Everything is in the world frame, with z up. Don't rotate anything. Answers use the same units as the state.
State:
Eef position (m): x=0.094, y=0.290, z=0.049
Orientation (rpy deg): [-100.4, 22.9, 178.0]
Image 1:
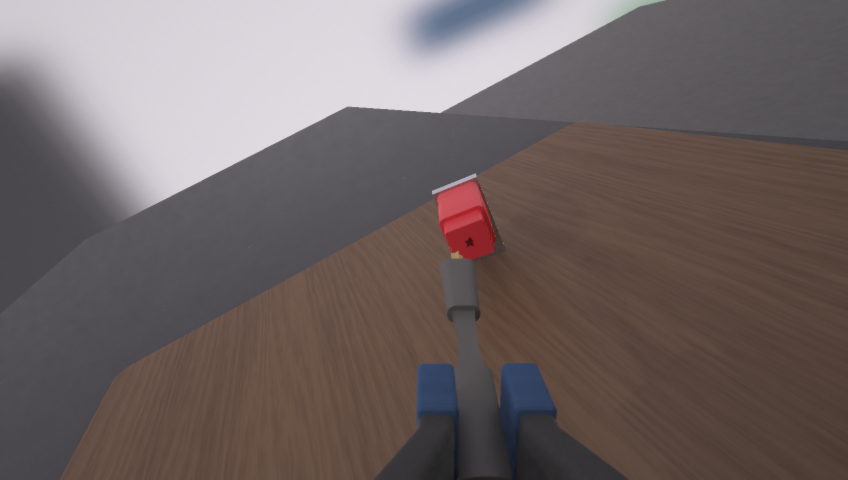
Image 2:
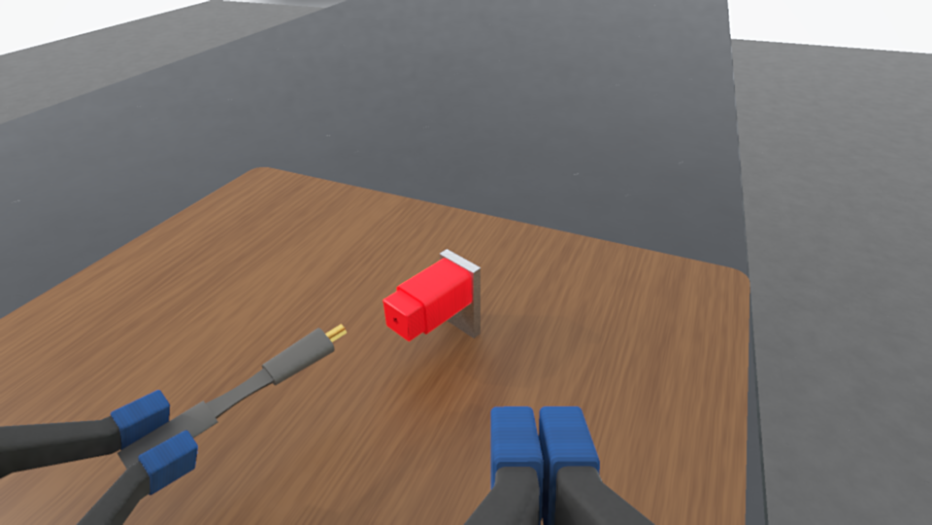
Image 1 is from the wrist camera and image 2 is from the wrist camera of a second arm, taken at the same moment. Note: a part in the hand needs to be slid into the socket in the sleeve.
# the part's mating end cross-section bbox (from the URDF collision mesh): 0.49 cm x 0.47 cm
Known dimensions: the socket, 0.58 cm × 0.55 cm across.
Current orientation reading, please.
[-100.4, 22.9, 178.0]

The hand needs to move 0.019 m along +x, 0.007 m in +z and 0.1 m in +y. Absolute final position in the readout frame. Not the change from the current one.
x=0.113, y=0.390, z=0.056
